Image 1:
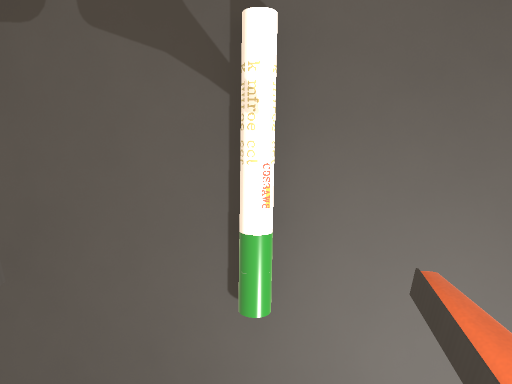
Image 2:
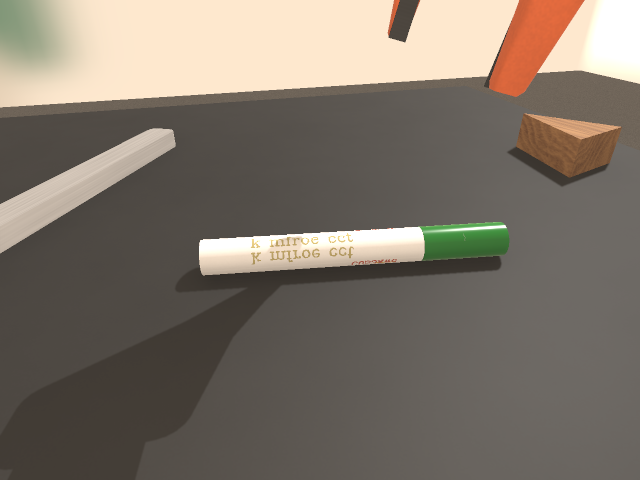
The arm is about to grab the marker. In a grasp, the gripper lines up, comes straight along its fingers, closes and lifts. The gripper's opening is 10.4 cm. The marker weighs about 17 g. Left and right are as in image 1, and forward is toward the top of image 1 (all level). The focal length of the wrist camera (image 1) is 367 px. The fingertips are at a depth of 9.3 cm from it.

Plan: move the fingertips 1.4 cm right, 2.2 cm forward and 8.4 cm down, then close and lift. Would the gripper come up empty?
No

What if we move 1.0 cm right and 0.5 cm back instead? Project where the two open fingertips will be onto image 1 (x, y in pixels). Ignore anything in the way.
(44, 285) and (451, 299)

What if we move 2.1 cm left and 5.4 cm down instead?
(43, 223) and (303, 232)

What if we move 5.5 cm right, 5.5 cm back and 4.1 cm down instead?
(231, 370) and (502, 379)
